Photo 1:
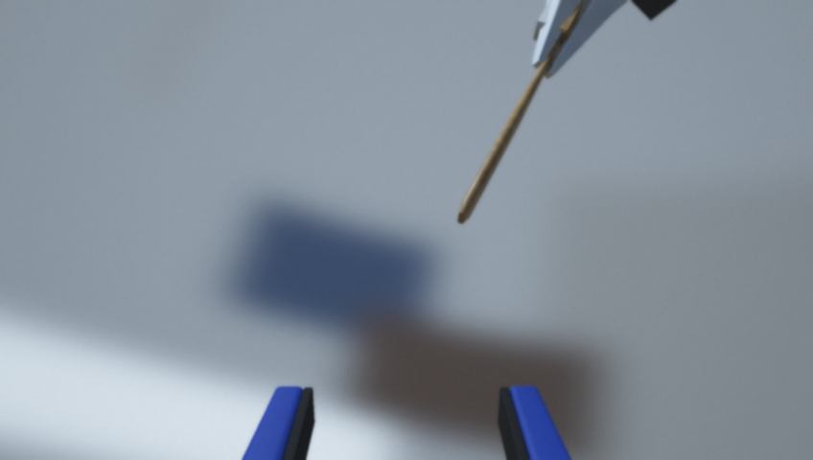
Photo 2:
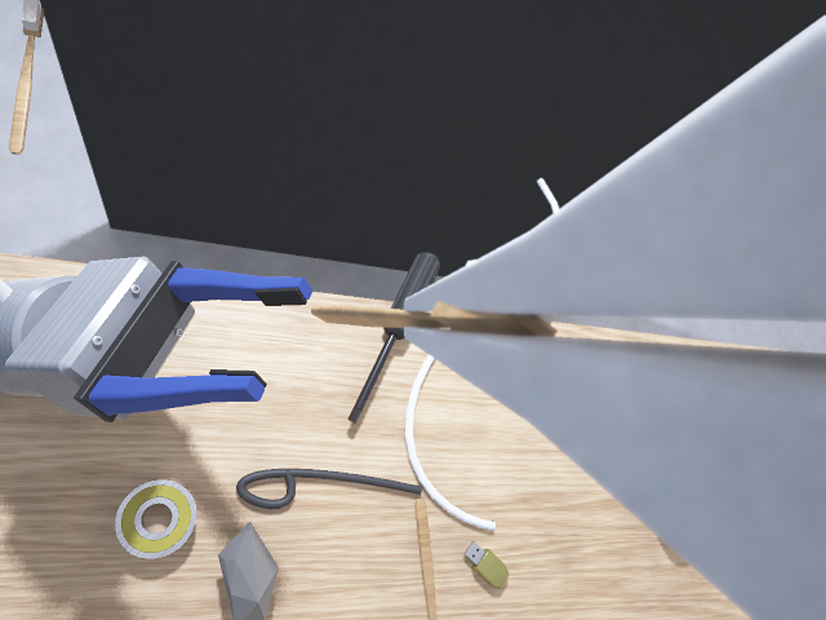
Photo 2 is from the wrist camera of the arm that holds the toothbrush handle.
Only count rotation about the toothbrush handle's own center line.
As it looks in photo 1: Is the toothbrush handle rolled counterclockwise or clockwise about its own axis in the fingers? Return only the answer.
counterclockwise
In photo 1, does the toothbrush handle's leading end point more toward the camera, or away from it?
toward
